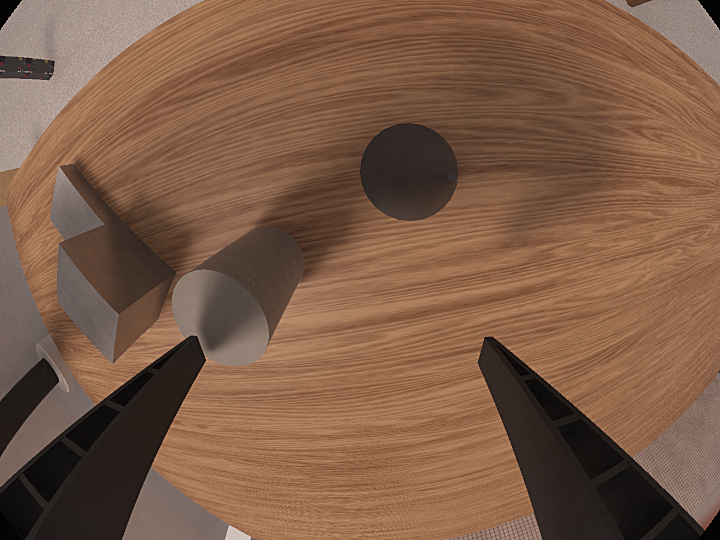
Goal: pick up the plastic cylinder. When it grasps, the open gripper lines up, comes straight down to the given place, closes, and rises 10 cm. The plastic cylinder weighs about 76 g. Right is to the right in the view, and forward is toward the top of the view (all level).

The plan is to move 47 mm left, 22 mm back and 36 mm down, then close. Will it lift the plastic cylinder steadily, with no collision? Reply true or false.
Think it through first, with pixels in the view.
Open fingertips: [176, 333] and [350, 343]
Their height above the table: 32 mm
Way in: clear.
Between the pads: nothing. They close 5 mm to the side of it.
Answer: false

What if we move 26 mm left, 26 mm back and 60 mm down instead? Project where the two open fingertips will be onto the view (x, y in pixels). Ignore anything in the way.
[224, 321] and [390, 324]

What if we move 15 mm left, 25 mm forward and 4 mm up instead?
[148, 291] and [458, 292]
